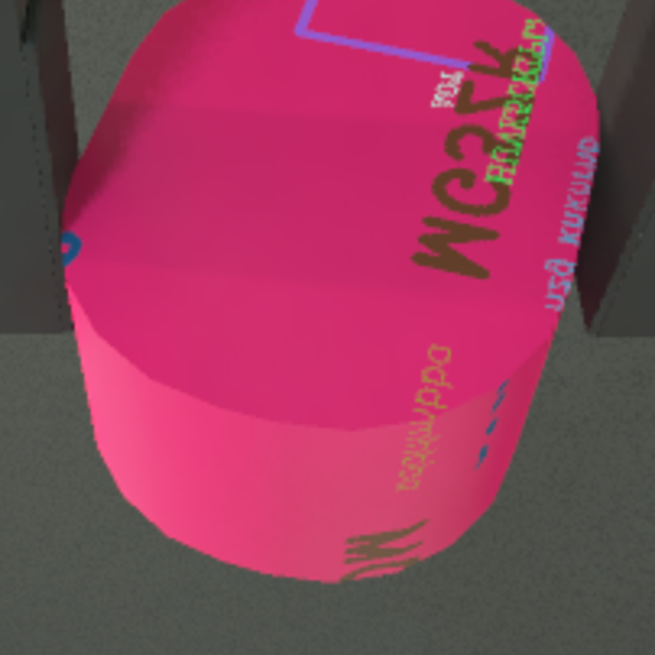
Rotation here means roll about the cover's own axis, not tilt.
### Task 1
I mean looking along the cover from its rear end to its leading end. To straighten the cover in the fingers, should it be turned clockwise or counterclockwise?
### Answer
Counterclockwise
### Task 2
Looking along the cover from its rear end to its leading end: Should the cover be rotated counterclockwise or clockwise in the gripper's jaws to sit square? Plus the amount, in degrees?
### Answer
Counterclockwise, 18°
